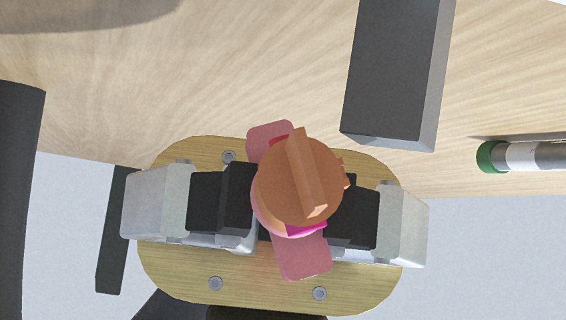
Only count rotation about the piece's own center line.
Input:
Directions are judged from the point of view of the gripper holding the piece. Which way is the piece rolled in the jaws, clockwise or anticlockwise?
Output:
clockwise
